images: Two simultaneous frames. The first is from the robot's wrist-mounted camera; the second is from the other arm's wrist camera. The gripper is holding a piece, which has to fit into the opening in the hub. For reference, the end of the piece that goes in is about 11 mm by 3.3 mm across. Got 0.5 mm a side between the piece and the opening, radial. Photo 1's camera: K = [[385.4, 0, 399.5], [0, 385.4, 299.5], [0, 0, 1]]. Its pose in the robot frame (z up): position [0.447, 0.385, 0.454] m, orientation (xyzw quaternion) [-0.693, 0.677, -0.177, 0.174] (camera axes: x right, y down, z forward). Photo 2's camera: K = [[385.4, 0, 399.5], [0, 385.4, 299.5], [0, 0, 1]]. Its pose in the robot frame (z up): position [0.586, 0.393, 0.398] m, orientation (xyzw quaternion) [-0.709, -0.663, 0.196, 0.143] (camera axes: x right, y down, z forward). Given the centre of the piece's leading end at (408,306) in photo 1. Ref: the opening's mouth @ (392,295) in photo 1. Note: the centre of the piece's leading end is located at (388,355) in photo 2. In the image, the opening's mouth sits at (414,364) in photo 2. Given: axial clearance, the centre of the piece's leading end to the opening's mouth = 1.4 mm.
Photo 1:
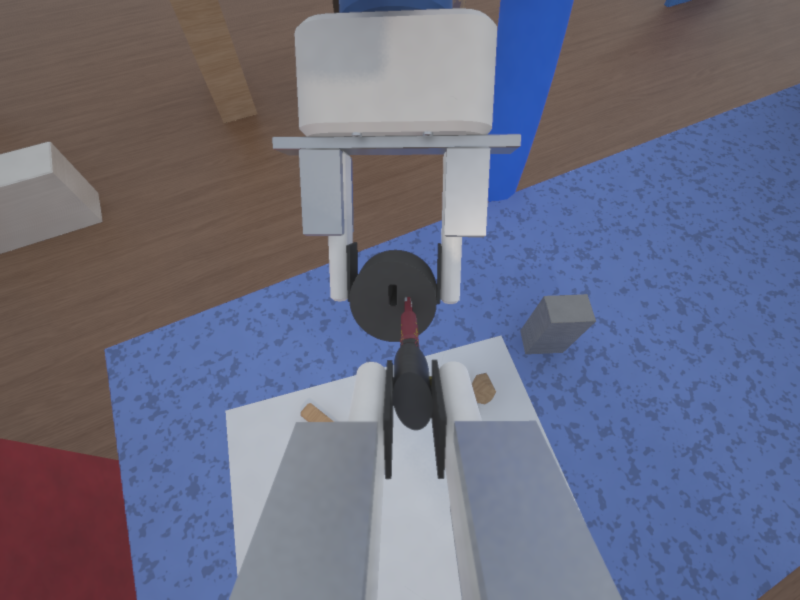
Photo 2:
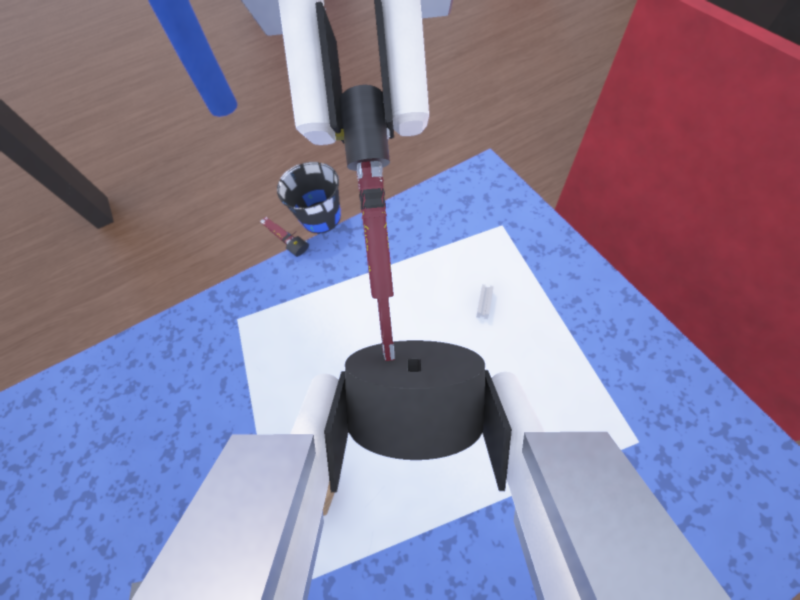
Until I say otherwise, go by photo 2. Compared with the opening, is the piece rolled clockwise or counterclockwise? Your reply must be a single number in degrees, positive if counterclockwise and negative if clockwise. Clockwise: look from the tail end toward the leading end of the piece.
8

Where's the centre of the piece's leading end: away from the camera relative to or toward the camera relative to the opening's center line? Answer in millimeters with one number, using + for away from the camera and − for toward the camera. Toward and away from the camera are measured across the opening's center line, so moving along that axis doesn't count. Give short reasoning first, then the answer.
Photo 2: leading end at (388,355), opening at (414,364)
Photo 1: leading end at (408,306), opening at (392,295)
Let g be the gap along the axis, d the offset away from photo 2's camera, and s the offset to the right in photo 2
s ≈ -8.4 mm
In photo 2 it looks 3.1 mm out along the axis: 0.94 g + 0.35 d + 0.01 s = 3.1
In photo 1 it looks 3.3 mm out along the axis: 0.39 g + 0.89 d + 0.25 s = 3.3
Solving: g = 1.3 mm, d = 5.5 mm
Answer: 5.5

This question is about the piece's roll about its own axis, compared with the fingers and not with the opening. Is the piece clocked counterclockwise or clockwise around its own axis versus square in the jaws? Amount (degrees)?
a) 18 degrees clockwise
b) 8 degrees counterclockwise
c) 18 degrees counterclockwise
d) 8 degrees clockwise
b

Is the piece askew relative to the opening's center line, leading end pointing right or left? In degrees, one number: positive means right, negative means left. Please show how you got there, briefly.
Leading end at (388,355)
50 mm back along its center line: (372,203)
If it were straight, that would be at (385,203)
The difference has a component of 12.7 px left
At about 3.19 px/mm, that's 12.7 / 3.19 = 4.0 mm
Its tail end leans asin(4.0 / 50) = 5° that way, so its leading end points right
Answer: 5

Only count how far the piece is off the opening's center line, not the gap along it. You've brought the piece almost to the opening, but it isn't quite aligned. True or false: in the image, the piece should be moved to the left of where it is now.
False

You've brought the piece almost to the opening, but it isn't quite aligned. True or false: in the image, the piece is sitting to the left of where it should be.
True
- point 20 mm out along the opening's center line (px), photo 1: (388,311)
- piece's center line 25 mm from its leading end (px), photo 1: (409,327)
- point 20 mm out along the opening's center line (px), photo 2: (413,304)
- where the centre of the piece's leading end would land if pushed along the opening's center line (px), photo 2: (388,359)
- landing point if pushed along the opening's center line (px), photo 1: (409,305)
